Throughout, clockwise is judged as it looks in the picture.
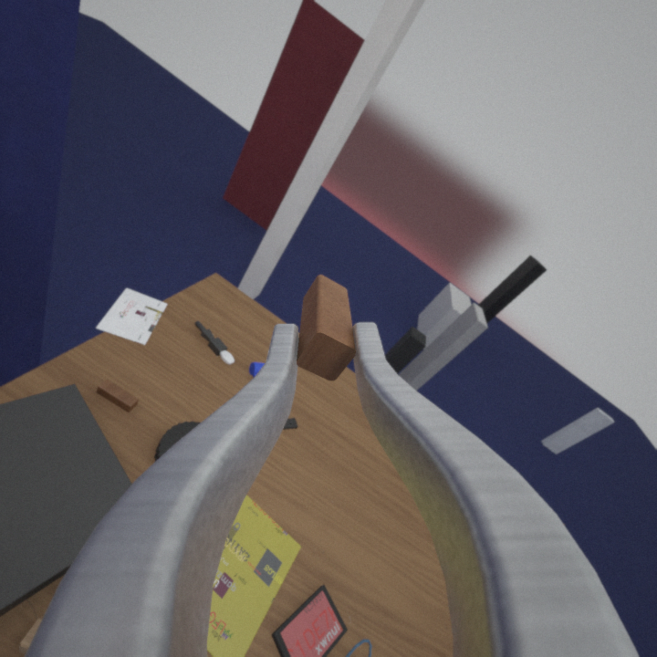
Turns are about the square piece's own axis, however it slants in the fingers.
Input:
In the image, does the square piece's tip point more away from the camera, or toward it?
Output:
Away
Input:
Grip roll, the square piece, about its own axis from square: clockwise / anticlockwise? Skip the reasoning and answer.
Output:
Clockwise
